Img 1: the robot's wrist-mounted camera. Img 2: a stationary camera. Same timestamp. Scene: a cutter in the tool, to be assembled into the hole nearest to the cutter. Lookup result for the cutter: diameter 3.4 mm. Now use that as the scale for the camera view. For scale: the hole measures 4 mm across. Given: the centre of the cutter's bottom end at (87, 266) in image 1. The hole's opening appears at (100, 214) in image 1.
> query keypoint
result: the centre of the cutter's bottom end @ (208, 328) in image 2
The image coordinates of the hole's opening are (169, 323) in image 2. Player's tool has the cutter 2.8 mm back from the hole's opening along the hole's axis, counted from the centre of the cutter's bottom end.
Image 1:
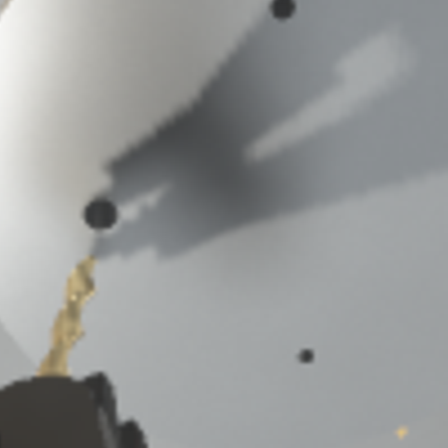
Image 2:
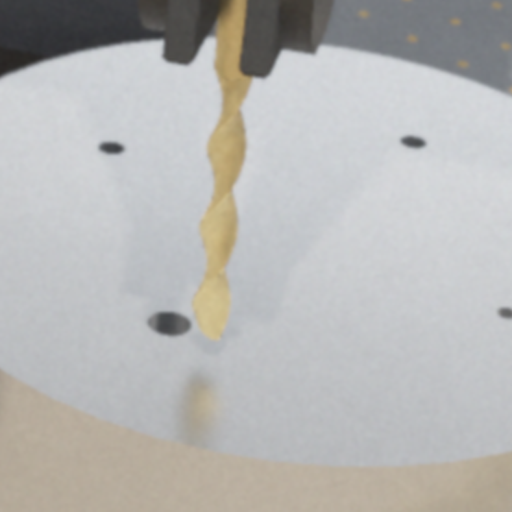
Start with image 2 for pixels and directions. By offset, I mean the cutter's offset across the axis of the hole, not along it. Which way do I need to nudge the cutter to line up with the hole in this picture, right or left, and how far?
Left, 3 mm

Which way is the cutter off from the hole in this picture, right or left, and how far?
Right, 3 mm

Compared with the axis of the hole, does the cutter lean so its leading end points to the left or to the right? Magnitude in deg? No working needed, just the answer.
1° right

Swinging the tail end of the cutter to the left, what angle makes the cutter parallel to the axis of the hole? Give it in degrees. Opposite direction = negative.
-1

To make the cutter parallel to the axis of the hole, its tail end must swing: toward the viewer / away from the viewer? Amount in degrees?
7° away

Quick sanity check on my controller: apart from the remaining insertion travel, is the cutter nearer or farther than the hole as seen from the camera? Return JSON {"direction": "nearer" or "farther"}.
{"direction": "nearer"}

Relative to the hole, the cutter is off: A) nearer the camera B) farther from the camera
A
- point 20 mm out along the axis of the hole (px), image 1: (93, 299)
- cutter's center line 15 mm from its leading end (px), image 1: (65, 340)
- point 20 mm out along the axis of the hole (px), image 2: (189, 129)
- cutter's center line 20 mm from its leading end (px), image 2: (226, 145)
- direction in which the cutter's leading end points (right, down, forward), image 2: [-0.03, 0.81, 0.59]
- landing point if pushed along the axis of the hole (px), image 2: (205, 354)
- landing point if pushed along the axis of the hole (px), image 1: (88, 255)
